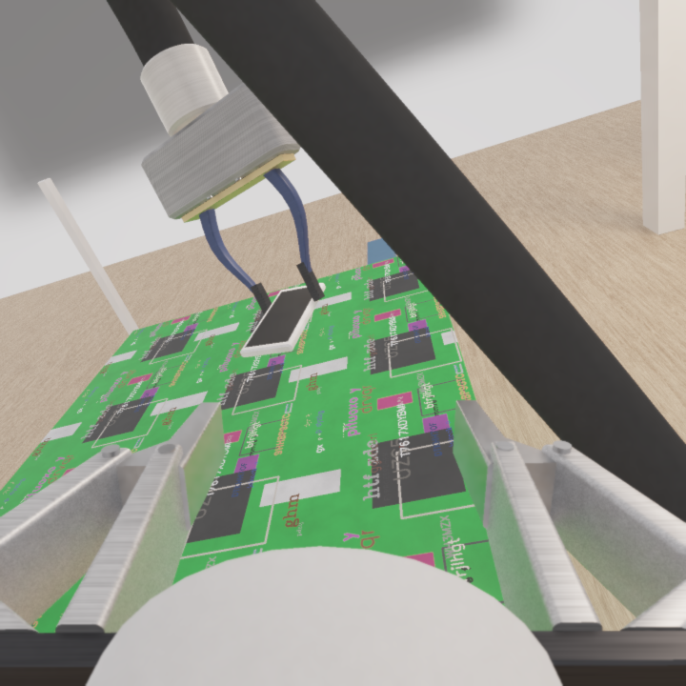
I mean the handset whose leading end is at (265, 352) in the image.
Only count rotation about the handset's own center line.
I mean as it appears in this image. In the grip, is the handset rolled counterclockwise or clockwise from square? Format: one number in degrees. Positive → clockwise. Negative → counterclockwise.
13
